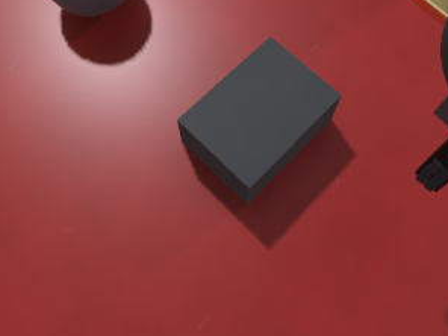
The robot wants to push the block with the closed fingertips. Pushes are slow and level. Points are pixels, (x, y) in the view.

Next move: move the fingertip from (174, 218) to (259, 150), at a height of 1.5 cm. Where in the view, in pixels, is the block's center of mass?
(258, 119)

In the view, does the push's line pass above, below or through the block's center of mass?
Below it

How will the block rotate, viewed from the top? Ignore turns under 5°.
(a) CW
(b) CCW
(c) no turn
b
